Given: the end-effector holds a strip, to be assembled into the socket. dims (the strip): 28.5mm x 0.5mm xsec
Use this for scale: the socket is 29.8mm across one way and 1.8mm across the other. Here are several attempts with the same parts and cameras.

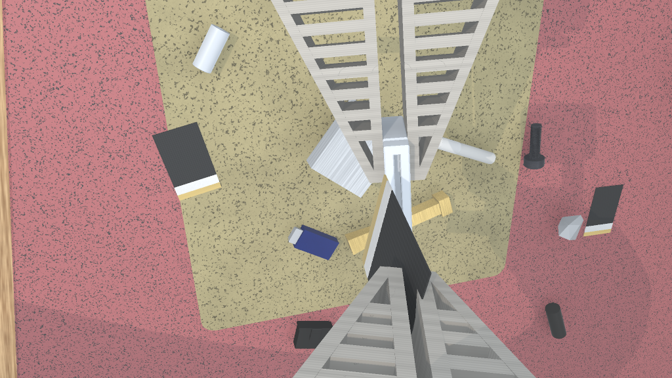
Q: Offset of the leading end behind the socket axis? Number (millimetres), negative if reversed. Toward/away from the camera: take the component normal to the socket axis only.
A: 0
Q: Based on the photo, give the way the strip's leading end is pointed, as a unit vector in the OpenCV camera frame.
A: [-0.11, -0.44, 0.89]

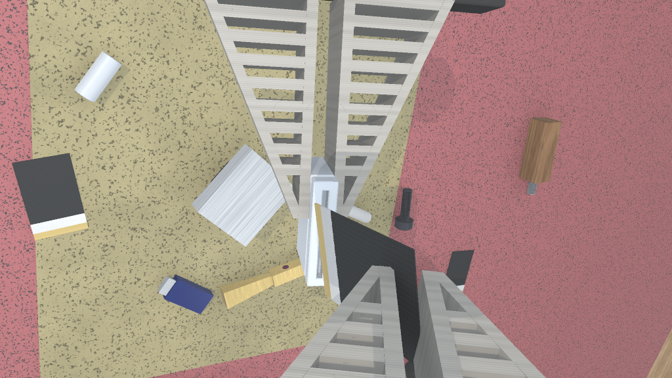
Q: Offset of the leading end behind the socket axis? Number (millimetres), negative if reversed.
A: -1
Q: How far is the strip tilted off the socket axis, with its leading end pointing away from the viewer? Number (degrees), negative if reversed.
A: 2
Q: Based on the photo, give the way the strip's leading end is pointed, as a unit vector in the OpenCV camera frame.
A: [-0.46, -0.18, 0.87]

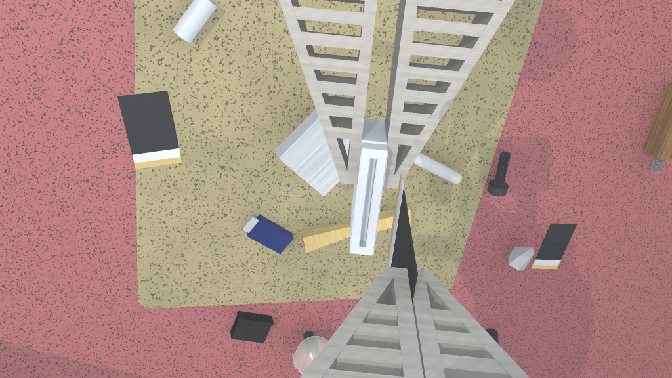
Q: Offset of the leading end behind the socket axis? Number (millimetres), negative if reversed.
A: 3
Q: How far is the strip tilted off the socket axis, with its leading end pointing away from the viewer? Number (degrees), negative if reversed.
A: 0
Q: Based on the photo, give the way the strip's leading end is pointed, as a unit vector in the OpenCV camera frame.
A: [0.05, -0.44, 0.90]

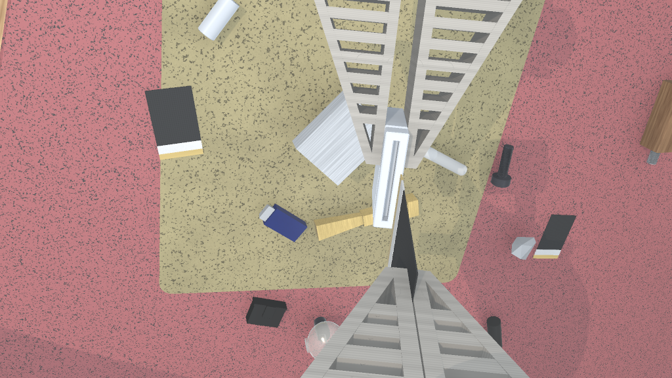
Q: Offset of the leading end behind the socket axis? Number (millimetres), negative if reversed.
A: 0
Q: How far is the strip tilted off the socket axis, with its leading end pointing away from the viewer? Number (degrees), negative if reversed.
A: 0
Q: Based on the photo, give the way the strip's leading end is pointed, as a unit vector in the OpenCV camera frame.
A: [0.05, -0.44, 0.90]

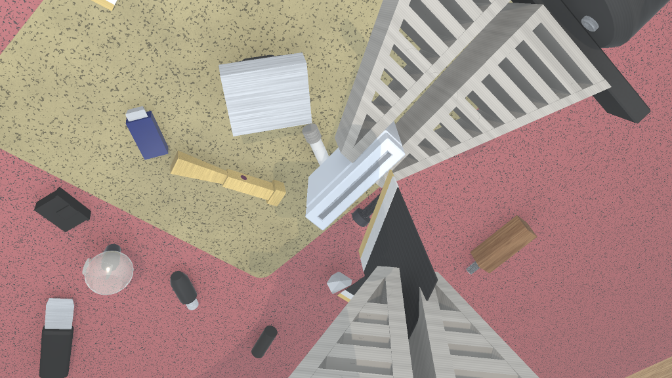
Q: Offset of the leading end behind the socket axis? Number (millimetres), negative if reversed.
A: 6
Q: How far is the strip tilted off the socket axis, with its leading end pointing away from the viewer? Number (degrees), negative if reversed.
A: -3
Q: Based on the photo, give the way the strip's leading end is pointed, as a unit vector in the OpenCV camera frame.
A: [-0.10, -0.49, 0.87]

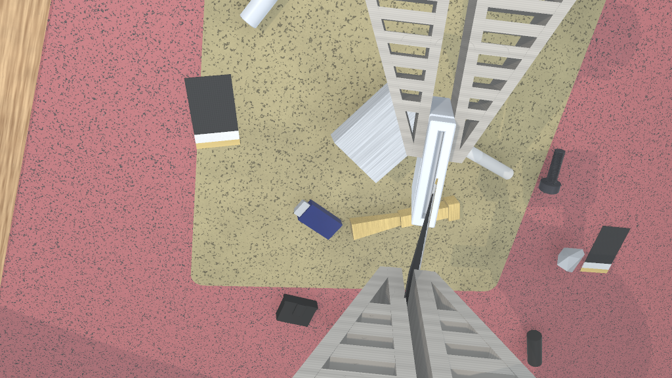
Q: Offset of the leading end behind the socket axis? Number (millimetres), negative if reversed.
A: 8
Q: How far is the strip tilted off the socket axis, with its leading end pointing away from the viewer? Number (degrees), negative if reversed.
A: 2
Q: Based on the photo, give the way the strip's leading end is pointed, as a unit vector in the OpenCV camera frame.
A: [0.29, -0.41, 0.87]
